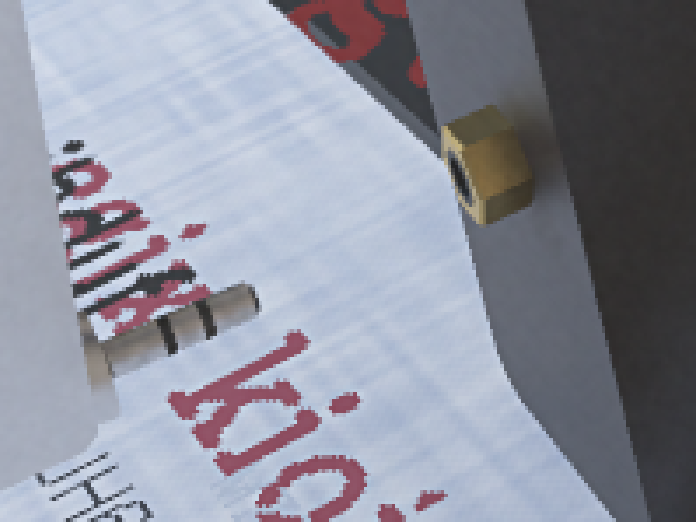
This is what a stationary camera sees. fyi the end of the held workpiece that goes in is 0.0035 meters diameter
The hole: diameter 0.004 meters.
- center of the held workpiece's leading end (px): (255,297)
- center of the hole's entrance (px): (460,177)
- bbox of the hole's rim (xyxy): [450, 157, 469, 198]
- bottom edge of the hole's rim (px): (468,198)
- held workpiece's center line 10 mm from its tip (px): (146,344)
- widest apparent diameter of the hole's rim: 44 px
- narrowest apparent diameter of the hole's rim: 9 px
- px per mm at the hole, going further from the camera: 2.3
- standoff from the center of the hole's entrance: 0.020 m
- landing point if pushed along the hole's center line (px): (466,201)
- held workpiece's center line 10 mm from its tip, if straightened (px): (147,346)
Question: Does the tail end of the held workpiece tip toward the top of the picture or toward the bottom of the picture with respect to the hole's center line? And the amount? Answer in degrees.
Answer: 1° up
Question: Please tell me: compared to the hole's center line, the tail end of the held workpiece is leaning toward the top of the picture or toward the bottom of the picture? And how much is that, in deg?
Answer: 1° up
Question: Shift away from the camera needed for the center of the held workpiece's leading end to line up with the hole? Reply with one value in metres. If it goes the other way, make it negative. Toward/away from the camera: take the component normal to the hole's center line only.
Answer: -0.001
